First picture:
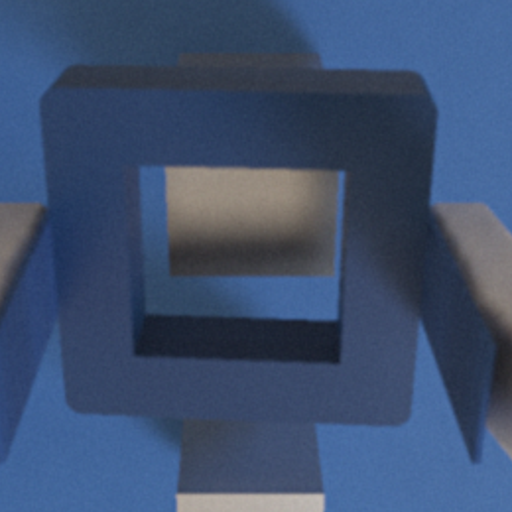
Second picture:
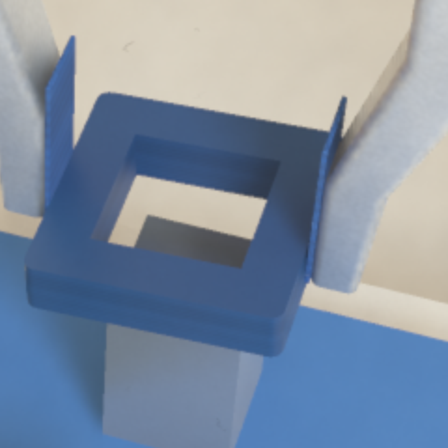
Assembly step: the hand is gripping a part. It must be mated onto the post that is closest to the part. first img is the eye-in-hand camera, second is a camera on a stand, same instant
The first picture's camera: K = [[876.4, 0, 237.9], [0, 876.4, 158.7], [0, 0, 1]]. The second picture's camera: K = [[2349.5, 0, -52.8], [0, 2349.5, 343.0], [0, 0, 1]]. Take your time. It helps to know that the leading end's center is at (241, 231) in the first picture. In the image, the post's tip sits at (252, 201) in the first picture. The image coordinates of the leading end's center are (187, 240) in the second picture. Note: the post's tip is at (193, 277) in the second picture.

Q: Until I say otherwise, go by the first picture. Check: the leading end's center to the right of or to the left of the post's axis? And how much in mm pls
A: 1.3 mm left

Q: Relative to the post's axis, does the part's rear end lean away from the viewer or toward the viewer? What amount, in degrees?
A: 0°

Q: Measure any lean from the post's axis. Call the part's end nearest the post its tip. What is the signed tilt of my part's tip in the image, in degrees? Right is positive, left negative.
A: 4°

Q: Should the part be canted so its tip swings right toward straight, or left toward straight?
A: Left
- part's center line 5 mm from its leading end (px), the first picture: (238, 253)
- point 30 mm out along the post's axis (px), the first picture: (257, 355)
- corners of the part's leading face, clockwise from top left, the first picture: (59, 63), (427, 69), (401, 380), (83, 368)
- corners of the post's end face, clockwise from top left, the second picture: (147, 214), (277, 245), (241, 343), (107, 309)
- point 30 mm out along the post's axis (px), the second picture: (206, 124)
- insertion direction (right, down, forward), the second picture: [0.02, 0.64, 0.76]
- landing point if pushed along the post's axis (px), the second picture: (184, 275)
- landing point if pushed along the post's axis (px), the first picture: (240, 202)
